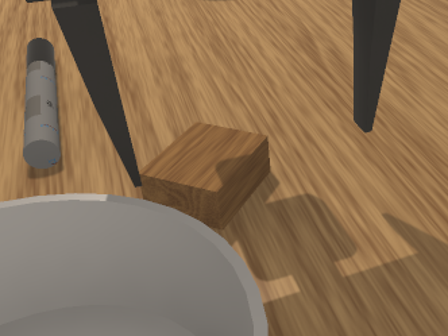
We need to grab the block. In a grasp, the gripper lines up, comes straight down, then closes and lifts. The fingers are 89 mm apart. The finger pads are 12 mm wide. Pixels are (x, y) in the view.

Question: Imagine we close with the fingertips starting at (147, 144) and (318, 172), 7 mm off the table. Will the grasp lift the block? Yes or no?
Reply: Yes
